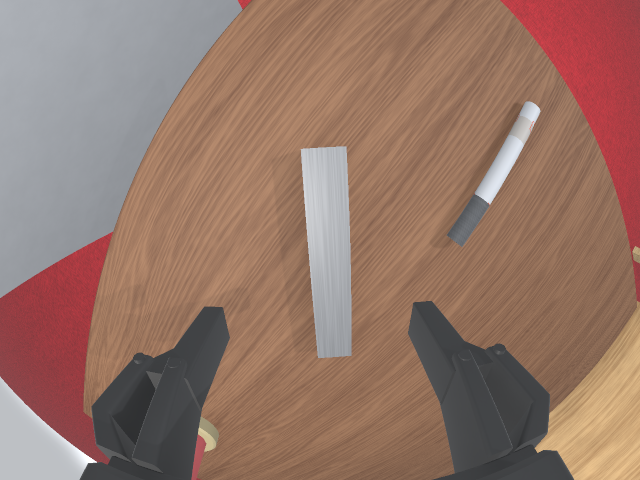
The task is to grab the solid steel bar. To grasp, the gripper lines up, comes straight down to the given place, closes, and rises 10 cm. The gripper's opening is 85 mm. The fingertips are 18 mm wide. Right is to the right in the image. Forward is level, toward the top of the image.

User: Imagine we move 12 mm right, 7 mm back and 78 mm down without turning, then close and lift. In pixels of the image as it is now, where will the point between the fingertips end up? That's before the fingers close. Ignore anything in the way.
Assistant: (333, 267)

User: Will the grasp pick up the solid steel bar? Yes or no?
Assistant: Yes

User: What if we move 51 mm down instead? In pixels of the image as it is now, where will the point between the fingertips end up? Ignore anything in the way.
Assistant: (318, 274)

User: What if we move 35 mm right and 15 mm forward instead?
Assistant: (400, 292)

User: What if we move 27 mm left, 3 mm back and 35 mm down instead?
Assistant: (269, 292)

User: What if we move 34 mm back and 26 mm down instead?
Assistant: (318, 344)

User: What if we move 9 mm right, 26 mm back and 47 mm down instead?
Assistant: (331, 314)

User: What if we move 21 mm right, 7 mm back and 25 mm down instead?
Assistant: (355, 306)

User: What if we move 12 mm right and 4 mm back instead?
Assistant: (345, 332)

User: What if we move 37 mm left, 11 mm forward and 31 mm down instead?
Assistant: (248, 272)
